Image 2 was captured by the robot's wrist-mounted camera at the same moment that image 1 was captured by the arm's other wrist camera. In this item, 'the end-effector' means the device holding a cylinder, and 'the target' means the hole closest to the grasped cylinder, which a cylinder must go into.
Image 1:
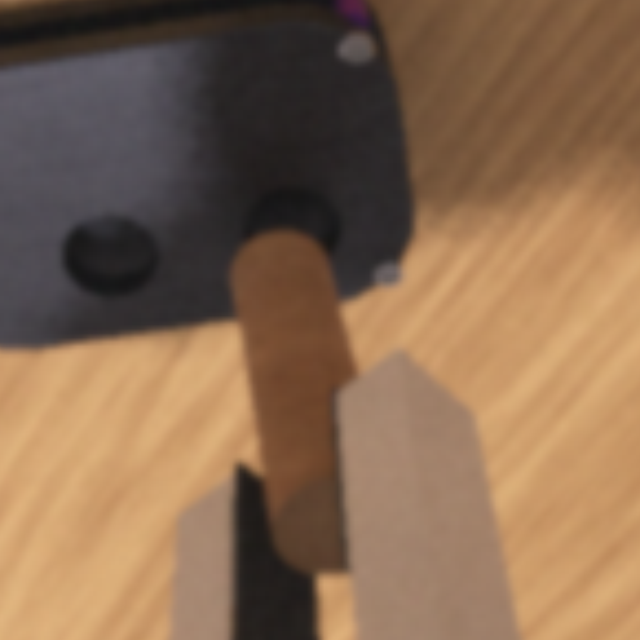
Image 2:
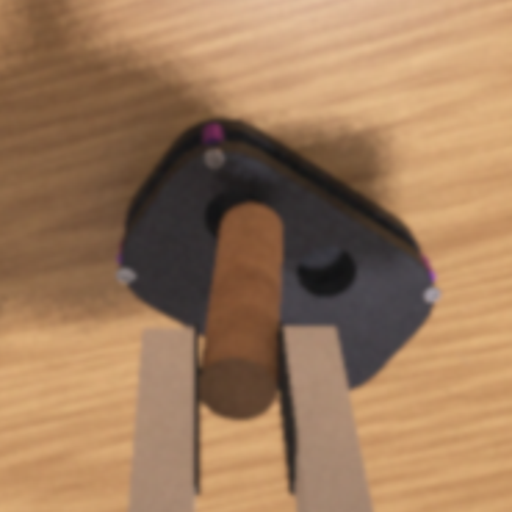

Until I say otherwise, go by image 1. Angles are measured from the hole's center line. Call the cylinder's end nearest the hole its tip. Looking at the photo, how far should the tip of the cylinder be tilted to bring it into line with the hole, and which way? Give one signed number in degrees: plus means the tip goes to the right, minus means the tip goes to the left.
4°
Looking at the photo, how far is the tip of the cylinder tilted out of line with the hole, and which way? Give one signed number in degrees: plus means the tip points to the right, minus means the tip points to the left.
-4°
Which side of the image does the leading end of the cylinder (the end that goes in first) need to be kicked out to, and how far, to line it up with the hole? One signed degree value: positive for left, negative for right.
-4°
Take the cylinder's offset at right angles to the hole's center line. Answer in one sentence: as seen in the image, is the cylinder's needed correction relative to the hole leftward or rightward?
Its needed correction is rightward.
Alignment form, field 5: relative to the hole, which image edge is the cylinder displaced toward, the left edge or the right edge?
Left edge
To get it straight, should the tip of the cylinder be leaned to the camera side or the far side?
Lean it 4° to the camera side.
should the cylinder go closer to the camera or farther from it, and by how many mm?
closer to the camera, 2.9 mm
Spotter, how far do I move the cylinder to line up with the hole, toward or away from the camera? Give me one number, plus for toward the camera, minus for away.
+2.9 mm
